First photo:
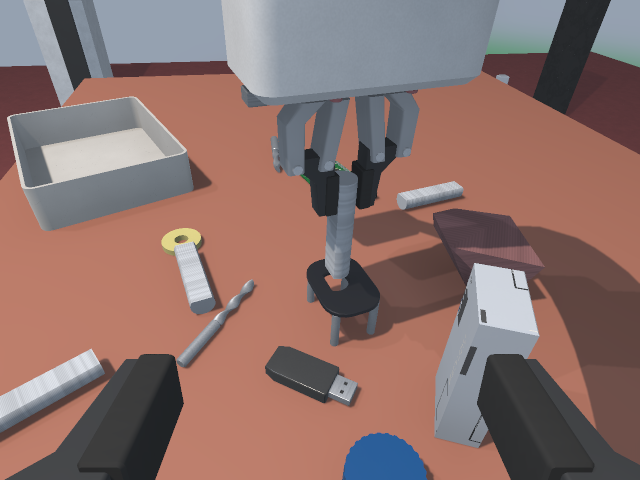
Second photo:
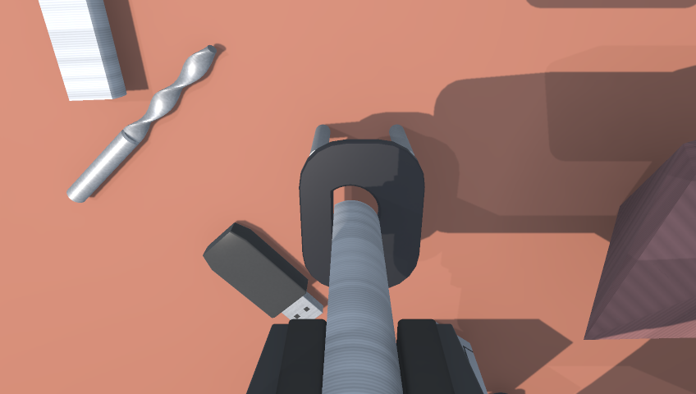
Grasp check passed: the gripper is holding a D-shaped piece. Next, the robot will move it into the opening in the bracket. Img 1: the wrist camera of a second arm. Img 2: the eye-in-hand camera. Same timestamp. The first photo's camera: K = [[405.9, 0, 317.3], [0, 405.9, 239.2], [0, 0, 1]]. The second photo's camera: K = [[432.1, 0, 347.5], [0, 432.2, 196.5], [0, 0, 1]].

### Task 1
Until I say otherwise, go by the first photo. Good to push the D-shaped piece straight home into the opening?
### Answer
Yes. It's lined up and straight, so guide it straight in.
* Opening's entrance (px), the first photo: [335, 280]
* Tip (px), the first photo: [335, 270]
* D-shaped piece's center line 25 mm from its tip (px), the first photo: [338, 236]
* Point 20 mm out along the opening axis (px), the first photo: [336, 254]
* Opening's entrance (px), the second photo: [350, 212]
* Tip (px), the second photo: [351, 226]
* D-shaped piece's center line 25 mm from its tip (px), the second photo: [351, 281]
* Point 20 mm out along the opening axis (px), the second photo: [350, 249]
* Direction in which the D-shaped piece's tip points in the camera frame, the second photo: [0.00, -0.42, 0.91]
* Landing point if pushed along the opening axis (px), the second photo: [350, 212]
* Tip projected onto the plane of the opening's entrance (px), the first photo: [335, 280]
